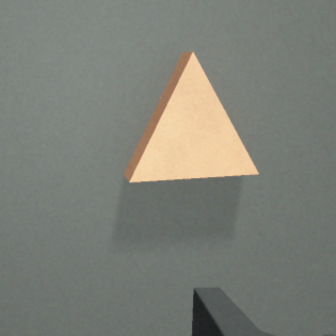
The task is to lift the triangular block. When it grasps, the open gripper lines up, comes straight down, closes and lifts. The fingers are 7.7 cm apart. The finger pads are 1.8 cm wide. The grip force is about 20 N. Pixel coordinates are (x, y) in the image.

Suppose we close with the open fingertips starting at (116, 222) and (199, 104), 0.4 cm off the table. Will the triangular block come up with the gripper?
No.
